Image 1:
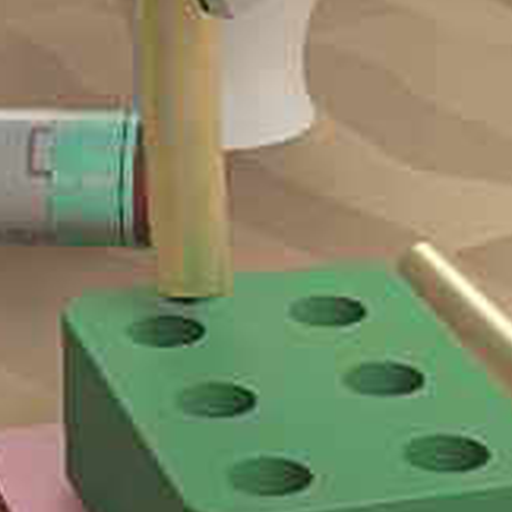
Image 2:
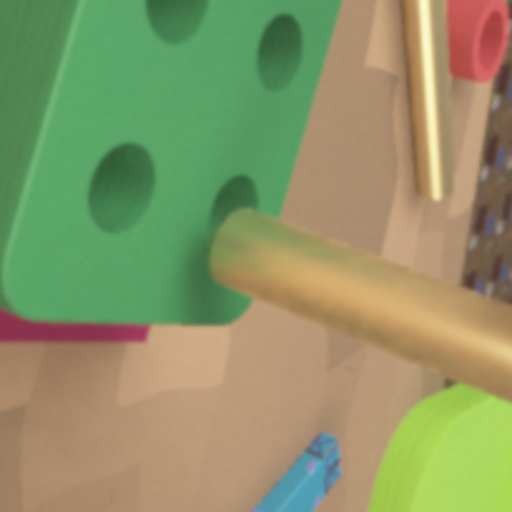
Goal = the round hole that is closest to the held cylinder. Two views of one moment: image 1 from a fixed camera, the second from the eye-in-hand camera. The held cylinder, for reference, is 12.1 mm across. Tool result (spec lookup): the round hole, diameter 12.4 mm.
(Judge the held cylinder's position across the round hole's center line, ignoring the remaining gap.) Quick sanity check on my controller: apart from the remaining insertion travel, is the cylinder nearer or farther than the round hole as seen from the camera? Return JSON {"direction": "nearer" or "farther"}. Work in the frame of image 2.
{"direction": "nearer"}

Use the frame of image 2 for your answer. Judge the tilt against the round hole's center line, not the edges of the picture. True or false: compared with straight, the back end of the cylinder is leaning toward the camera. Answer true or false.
false

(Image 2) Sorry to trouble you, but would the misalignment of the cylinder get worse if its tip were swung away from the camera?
No

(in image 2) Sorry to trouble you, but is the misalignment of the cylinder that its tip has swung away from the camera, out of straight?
No

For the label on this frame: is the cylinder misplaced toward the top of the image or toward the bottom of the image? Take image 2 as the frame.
Bottom

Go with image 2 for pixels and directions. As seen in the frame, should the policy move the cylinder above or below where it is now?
Above

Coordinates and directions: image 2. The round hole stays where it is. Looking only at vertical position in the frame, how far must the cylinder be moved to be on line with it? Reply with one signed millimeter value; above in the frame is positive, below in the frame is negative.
+4.7 mm

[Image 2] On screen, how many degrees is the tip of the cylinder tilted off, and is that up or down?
3°, up

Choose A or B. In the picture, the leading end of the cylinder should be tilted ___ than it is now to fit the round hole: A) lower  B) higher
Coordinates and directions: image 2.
A
